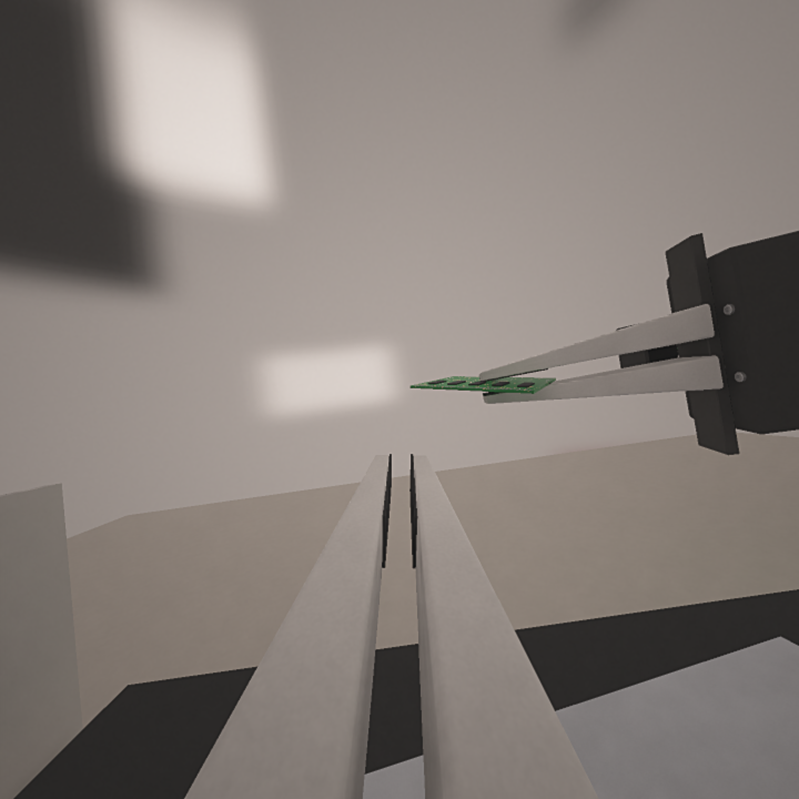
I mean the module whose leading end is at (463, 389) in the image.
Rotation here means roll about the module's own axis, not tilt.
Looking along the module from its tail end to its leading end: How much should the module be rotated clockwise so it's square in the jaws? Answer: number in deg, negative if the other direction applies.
+11

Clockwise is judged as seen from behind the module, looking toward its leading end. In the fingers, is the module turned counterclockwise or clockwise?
Counterclockwise
